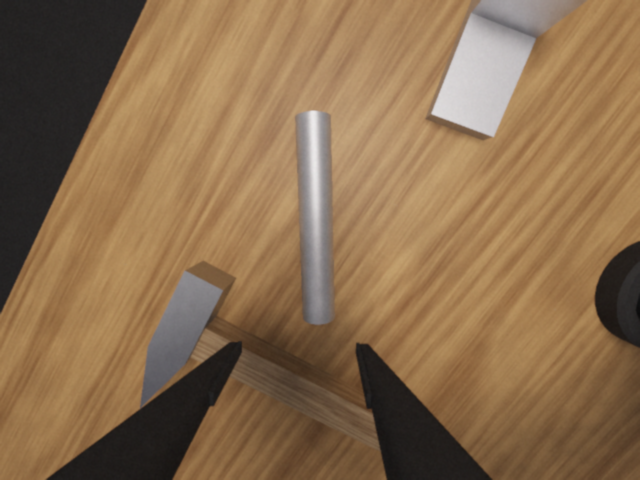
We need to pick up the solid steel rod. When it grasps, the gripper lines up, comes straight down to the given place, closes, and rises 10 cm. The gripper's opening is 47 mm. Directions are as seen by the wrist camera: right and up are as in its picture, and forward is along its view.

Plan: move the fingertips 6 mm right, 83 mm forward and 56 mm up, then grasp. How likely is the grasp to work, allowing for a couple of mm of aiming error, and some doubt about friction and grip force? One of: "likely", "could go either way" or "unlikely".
could go either way
